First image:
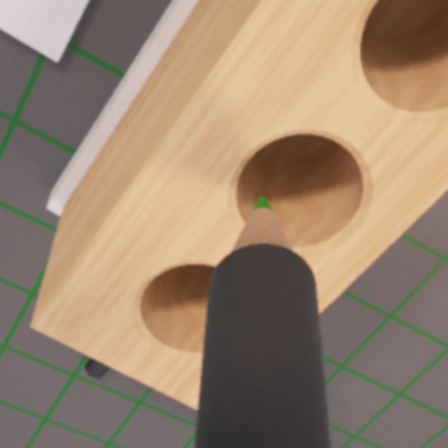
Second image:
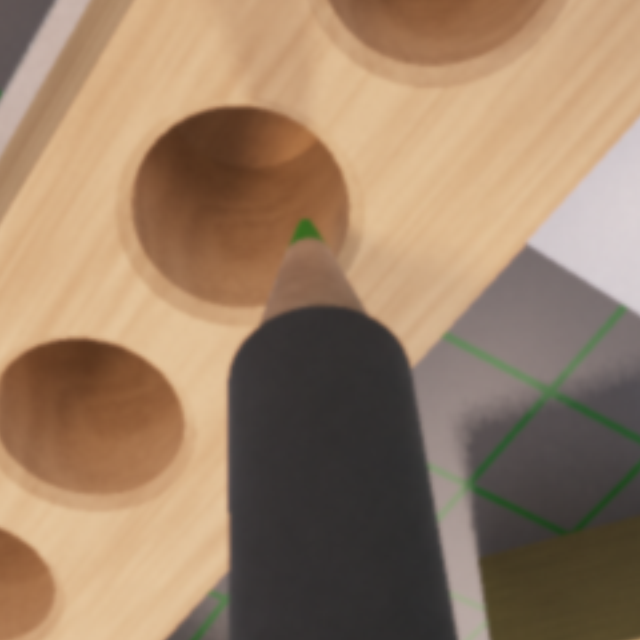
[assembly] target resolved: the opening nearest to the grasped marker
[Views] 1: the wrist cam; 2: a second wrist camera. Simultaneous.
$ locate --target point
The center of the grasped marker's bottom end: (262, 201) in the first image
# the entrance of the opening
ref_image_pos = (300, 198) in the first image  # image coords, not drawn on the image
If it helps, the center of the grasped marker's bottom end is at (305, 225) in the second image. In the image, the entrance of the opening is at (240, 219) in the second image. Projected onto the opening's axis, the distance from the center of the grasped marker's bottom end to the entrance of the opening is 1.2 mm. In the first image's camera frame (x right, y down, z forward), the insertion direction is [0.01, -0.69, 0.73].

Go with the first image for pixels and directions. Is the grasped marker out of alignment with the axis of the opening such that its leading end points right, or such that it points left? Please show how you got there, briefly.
Leading end at (262, 201)
50 mm back along its center line: (262, 375)
If it were straight, that would be at (277, 384)
The difference has a component of 13.2 px left
At about 7.12 px/mm, that's 13.2 / 7.12 = 1.9 mm
Its back end leans asin(1.9 / 50) = 2° that way, so its leading end points right
=> right
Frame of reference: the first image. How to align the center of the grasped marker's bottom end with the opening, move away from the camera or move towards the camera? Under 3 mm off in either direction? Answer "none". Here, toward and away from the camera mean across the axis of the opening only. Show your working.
The first image: leading end at (262, 201), opening at (300, 198)
The second image: leading end at (305, 225), opening at (240, 219)
Let g be the gap along the axis, d the offset away from the first image's camera, and s the offset to the right in the first image
s ≈ -7.1 mm
In the first image it looks -0.7 mm out along the axis: 0.51 g + 0.86 d + 0.04 s = -0.7
In the second image it looks 0.0 mm out along the axis: 0.46 g - 0.86 d + 0.23 s = 0.0
Solving: g = 1.3 mm, d = -1.2 mm
=> none
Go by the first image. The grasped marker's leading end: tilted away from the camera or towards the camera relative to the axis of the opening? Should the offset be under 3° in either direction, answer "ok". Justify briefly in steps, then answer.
Leading end at (262, 201)
50 mm back along its center line: (262, 375)
If it were straight, that would be at (277, 384)
The difference has a component of 9.5 px towards the camera
At about 5.17 px/mm, that's 9.5 / 5.17 = 1.8 mm
Its back end leans asin(1.8 / 50) = 2° that way, so its leading end points away from the camera
=> ok
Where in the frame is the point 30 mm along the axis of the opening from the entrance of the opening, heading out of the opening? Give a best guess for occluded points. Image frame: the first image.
(314, 293)
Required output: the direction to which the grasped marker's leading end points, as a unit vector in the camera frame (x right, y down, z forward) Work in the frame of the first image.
[0.05, -0.67, 0.74]
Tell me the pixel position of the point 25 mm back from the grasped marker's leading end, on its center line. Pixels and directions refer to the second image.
(317, 359)
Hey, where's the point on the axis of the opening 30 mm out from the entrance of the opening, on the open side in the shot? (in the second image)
(229, 374)
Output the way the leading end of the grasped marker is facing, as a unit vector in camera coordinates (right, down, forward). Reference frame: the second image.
[-0.04, -0.71, 0.71]
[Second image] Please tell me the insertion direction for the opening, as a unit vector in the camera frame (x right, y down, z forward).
[0.00, -0.69, 0.73]
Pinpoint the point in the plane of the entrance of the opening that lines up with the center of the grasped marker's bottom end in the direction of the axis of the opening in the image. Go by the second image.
(305, 220)
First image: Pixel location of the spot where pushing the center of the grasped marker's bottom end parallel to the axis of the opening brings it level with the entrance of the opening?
(262, 197)
